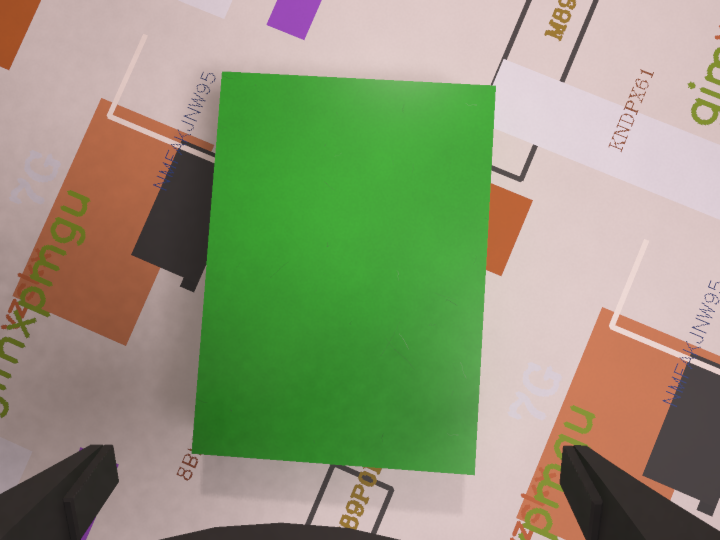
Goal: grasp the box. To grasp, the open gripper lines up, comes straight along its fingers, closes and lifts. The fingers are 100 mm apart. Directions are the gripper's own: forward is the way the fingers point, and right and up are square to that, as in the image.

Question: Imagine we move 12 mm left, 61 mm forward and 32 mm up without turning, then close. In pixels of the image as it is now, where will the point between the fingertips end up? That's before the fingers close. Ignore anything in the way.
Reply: (307, 254)

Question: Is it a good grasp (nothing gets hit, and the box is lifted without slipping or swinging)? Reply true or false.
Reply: false

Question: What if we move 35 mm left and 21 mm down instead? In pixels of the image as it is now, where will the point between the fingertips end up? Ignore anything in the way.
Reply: (191, 537)

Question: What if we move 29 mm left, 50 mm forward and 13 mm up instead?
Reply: (248, 326)

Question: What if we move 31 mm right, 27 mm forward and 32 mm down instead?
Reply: (455, 502)
